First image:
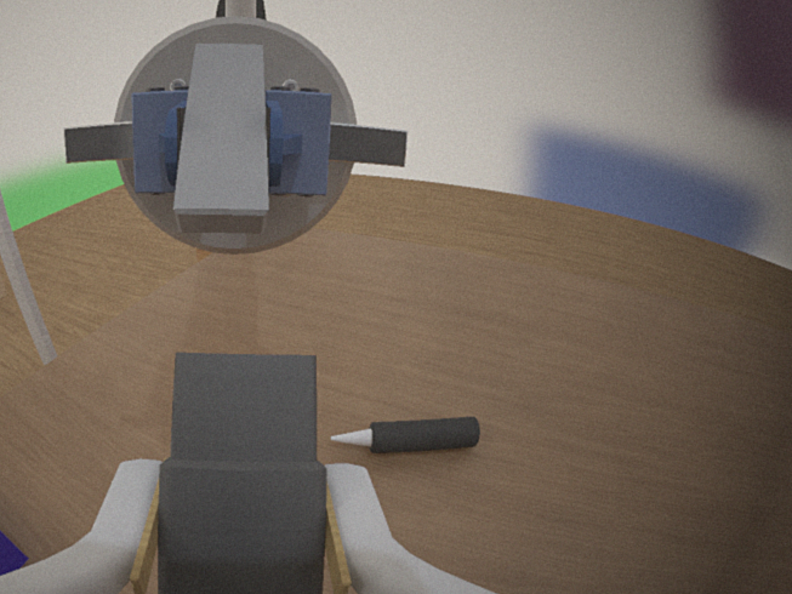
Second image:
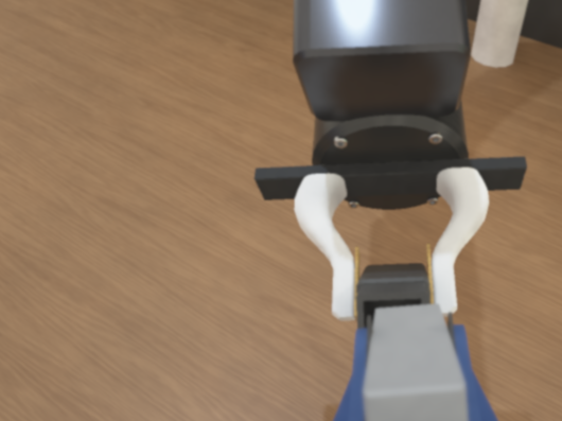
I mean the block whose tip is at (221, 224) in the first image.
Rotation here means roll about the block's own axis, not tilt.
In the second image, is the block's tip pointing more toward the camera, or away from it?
Away

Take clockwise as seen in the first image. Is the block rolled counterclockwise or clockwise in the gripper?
Clockwise

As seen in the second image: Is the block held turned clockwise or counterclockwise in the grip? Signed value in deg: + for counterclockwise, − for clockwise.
2.0

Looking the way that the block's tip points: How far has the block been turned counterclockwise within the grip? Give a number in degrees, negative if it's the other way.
2.0

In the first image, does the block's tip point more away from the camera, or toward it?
Toward
